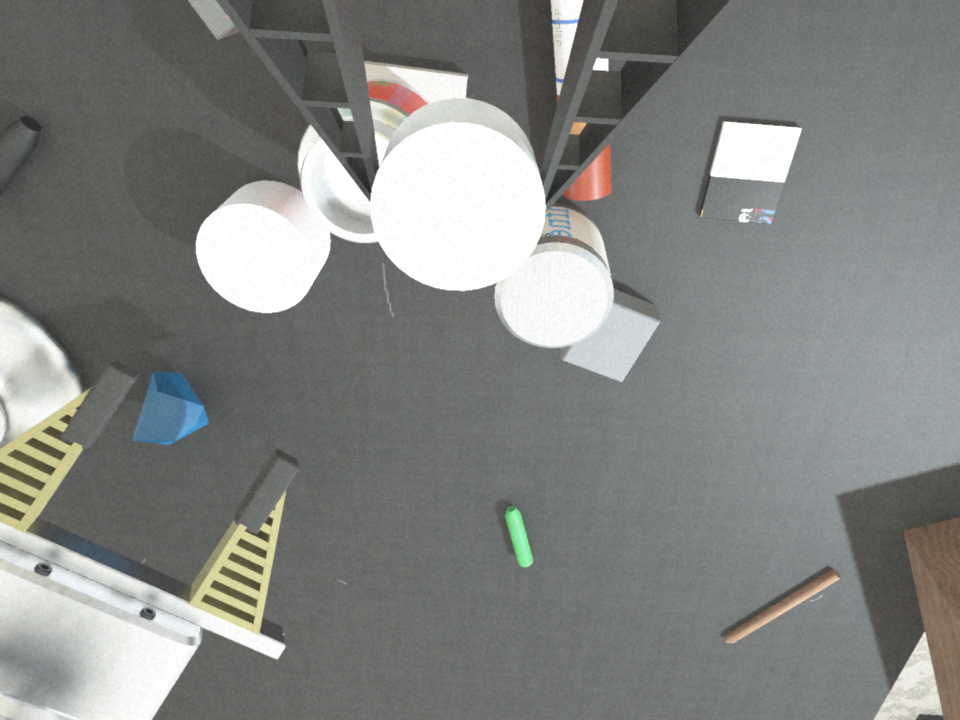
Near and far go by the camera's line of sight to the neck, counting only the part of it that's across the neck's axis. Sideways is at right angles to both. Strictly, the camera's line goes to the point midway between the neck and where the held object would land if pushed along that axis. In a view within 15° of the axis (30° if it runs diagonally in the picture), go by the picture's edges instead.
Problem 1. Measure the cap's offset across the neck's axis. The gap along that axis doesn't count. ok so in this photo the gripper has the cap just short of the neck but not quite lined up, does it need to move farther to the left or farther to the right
farther to the left

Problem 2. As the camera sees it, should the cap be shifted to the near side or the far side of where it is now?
the far side

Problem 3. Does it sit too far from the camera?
No.

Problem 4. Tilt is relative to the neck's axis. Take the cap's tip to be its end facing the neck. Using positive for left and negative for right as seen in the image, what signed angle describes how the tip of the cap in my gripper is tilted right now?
4°
